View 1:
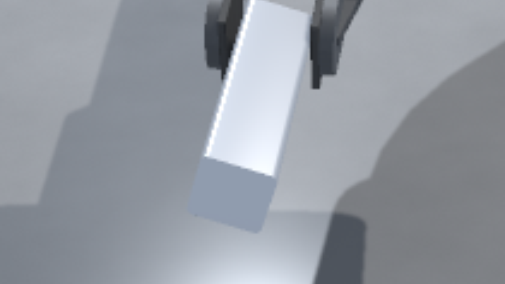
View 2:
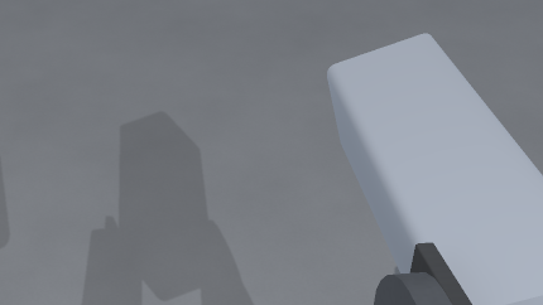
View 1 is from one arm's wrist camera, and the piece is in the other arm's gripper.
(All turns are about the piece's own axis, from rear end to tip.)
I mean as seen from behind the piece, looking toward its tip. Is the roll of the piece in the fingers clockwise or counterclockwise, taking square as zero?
Counterclockwise
